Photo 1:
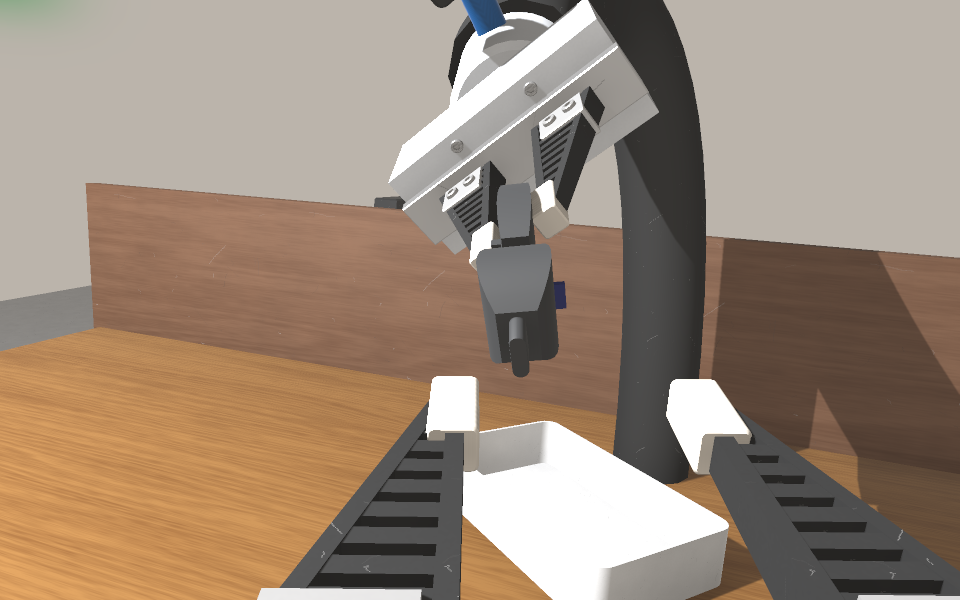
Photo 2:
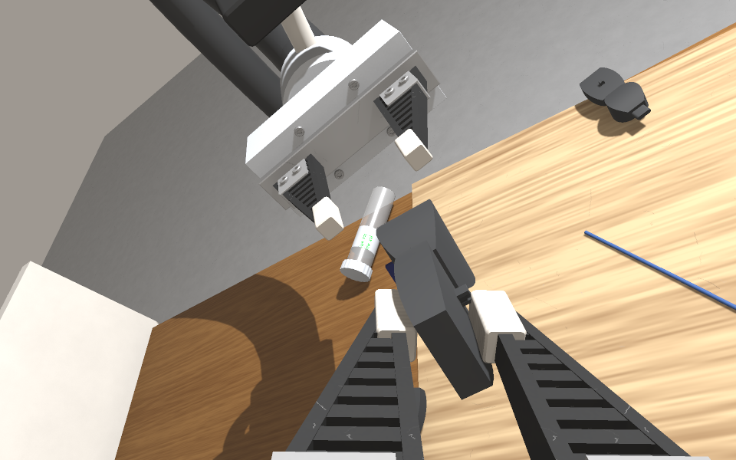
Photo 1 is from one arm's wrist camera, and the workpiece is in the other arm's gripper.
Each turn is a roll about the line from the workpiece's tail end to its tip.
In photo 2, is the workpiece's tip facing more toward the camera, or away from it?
Away
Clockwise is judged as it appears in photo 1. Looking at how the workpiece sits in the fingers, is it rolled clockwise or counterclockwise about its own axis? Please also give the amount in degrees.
Clockwise, 32°
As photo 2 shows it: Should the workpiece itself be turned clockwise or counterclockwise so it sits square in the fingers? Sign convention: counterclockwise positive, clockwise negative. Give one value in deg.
-32
